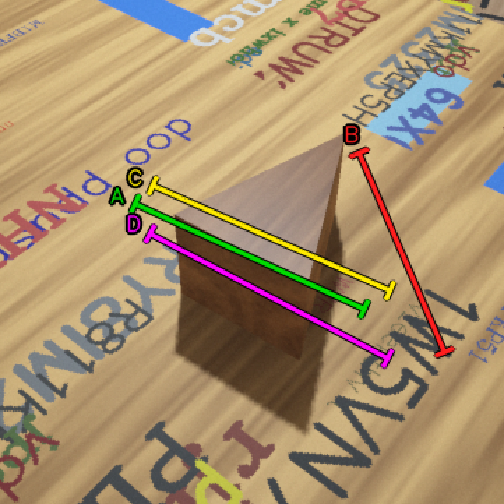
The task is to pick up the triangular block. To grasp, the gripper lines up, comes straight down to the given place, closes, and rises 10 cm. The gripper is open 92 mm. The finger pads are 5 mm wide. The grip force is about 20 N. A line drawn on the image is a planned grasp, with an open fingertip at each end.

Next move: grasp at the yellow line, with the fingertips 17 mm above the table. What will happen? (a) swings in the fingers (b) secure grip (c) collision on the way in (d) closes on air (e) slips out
b
